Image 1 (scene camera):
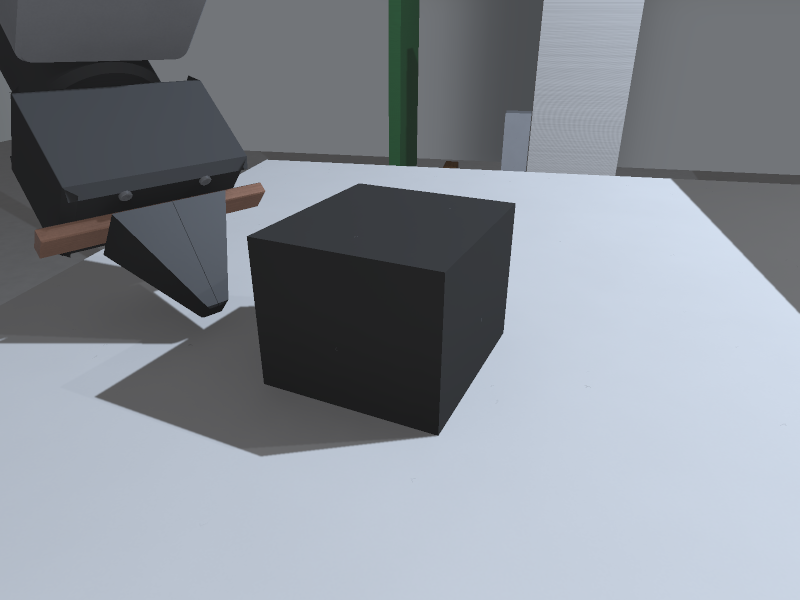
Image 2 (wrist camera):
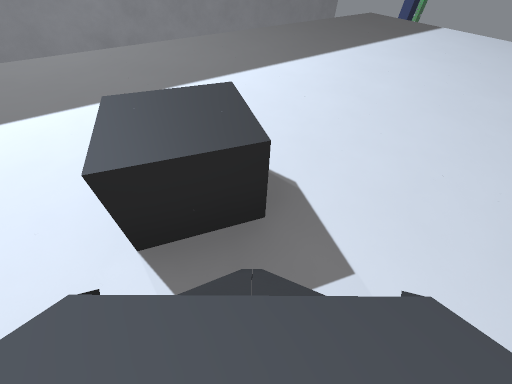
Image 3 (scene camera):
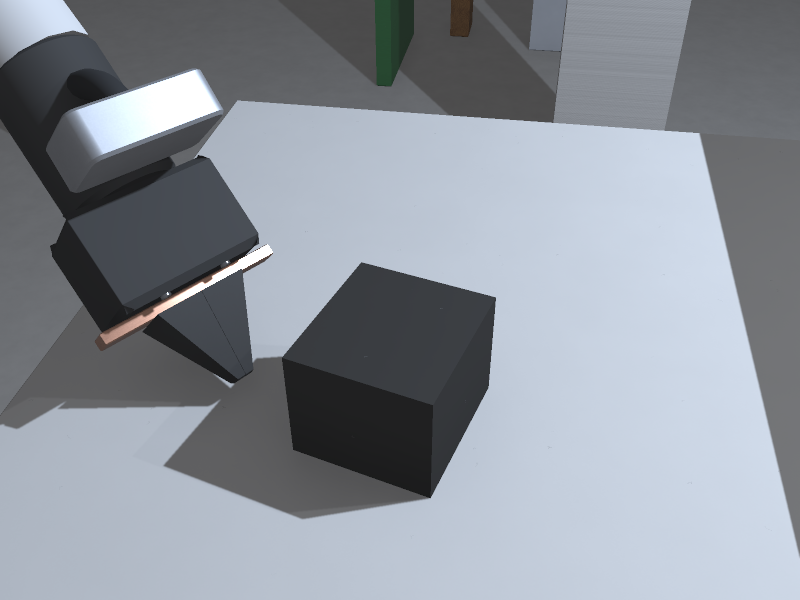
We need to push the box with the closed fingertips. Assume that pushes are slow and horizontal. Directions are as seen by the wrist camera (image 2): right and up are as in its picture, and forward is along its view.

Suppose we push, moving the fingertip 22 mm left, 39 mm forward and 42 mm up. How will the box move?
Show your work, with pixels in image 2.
The push goes from (251, 278) to (218, 188).
In image 2, it goes mostly up.
The center of mass is at (187, 160). Projected to the push's height, it's at (193, 180).
The push's line passes right of the center of mass.
Pushing up, right of the center of mass, turns it counterclockwise.
Answer: It slides, and turns counterclockwise by about 10° (seen from above).

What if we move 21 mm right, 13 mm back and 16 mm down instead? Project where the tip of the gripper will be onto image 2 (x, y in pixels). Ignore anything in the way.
(304, 330)

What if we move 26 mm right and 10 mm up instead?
(307, 256)

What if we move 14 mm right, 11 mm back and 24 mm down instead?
(285, 346)
